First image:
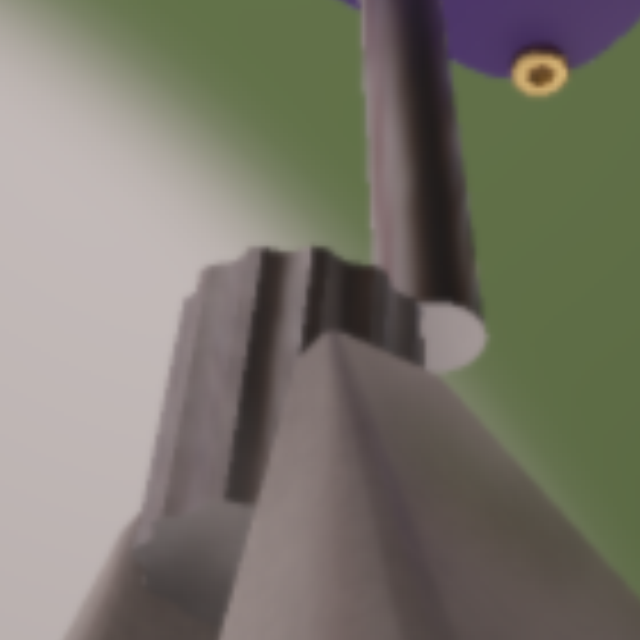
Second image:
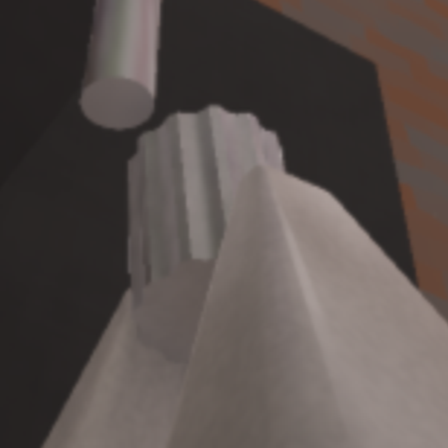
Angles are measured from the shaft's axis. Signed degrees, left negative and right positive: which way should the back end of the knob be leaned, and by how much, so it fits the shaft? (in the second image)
-5°

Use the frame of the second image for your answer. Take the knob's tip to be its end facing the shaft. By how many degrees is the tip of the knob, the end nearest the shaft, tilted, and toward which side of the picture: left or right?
5° to the left

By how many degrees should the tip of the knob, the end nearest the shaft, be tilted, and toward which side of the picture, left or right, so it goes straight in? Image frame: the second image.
5° to the right

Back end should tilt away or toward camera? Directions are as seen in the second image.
away

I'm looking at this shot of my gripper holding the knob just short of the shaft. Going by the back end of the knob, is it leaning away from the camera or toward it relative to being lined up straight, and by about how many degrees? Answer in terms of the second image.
Toward the camera, 3°

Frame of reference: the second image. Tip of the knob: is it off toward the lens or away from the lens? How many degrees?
Away from the lens, 3°

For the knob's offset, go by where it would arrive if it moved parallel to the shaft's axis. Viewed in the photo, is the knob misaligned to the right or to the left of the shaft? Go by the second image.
Right

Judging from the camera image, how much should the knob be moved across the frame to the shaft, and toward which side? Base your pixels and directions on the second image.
9.1 mm toward the left

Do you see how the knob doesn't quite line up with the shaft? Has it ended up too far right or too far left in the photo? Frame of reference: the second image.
It's ended up too far right.

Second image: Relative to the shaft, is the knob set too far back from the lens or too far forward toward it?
Too far back from the lens, 4.7 mm.

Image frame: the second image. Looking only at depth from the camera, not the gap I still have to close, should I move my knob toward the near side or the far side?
Toward the near side.

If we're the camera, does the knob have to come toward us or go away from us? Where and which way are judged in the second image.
toward us
